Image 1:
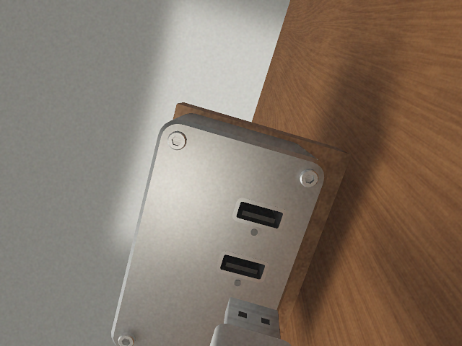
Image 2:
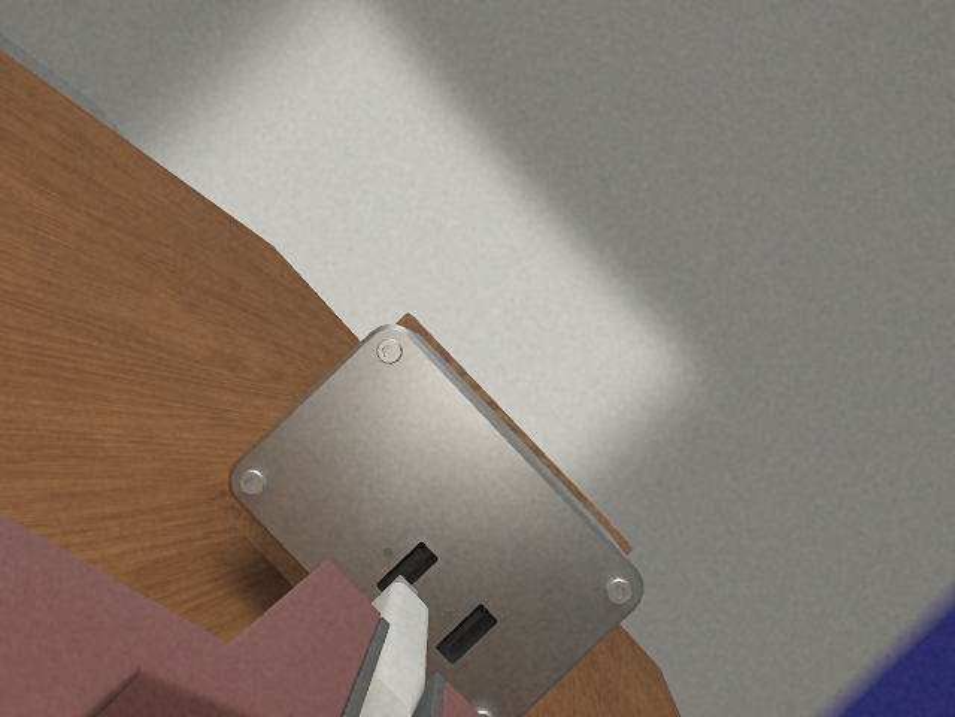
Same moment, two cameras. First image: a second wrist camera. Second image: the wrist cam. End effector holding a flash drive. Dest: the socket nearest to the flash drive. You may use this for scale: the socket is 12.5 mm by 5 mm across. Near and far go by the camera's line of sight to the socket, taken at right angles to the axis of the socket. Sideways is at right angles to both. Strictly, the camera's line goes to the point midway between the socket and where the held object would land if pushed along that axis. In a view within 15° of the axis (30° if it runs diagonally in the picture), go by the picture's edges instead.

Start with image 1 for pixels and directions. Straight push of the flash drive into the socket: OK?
No. Tilt the flash drive's back end 4.0° right, pivoting on its tip. Shift the flash drive 1.5 mm left and 1.5 mm closer to the camera. Then push it straight in.
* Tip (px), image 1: x=251, y=311
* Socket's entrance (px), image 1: x=242, y=267
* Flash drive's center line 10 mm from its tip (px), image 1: x=250, y=339
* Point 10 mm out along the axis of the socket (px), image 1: x=243, y=286
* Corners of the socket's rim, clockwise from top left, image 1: x=224, y=254, x=265, y=264, x=260, y=279, x=219, y=269
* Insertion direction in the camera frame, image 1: [0.00, -0.24, 0.97]
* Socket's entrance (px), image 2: x=407, y=571
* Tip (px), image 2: x=383, y=609
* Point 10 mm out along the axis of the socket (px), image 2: x=401, y=588
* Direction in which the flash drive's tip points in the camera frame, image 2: [-0.06, 0.05, 1.00]
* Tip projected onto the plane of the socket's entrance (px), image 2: x=397, y=575
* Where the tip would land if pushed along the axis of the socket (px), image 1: x=248, y=271
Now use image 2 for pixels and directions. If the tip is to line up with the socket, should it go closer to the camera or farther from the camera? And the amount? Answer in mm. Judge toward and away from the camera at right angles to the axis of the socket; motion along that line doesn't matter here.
1.3 mm closer
